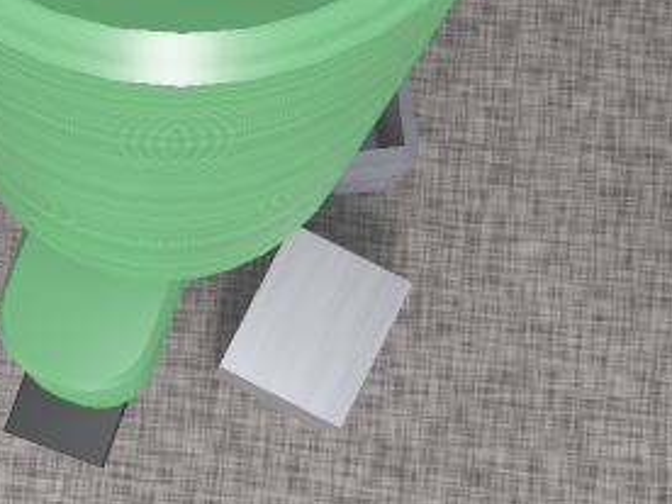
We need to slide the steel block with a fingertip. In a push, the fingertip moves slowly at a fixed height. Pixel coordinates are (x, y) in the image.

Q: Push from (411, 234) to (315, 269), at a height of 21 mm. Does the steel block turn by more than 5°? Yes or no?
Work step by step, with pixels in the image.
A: In the image, it goes mostly left.
The center of mass is at (308, 331). Projected to the push's height, it's at (313, 327).
The push's line passes above the center of mass.
Pushing left, above the center of mass, turns it counterclockwise.
Answer: Yes
